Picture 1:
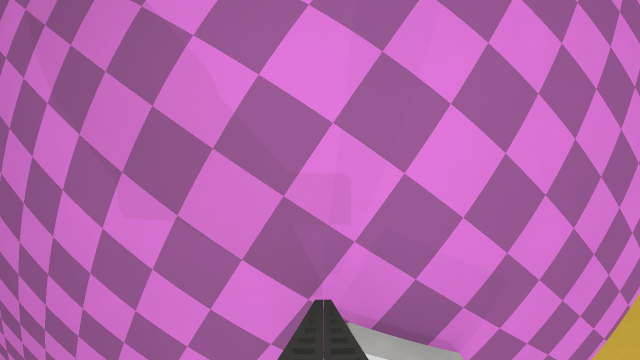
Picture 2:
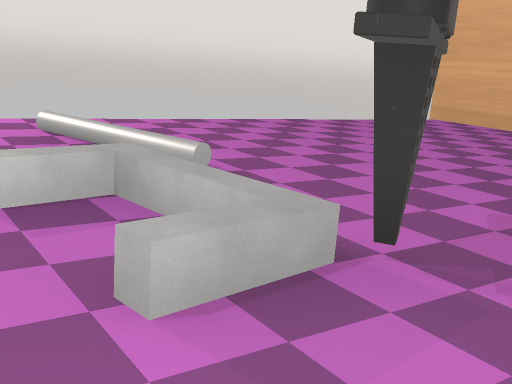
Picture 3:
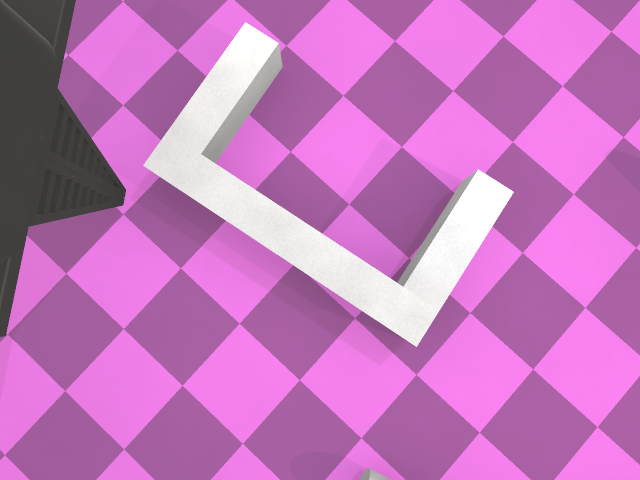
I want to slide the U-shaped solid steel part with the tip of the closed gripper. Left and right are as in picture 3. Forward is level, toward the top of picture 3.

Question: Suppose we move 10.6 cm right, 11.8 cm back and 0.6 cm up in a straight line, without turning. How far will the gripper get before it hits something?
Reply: All the way
